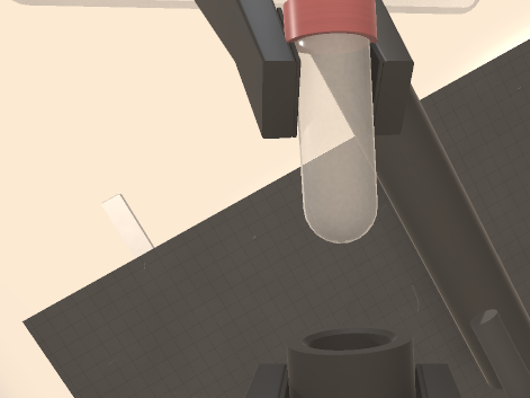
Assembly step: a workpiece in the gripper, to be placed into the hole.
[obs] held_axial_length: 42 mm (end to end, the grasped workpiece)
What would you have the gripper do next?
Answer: It's lined up and straight, so slide it straight in.

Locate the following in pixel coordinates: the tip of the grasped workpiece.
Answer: [342, 242]

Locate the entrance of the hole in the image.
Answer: [349, 338]

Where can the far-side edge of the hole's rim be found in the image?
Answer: [348, 329]

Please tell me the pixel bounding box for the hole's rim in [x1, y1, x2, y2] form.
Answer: [307, 328, 391, 349]

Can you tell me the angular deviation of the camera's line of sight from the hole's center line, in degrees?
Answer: 77

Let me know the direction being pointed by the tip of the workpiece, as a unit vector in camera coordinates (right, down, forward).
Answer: [0.05, 0.99, 0.12]

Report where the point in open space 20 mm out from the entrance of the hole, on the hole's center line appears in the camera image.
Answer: [343, 231]

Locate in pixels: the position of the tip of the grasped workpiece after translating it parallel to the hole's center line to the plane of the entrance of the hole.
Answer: [348, 337]

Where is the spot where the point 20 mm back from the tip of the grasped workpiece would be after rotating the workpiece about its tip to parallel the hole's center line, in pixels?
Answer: [336, 132]

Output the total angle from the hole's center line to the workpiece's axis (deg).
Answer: 0
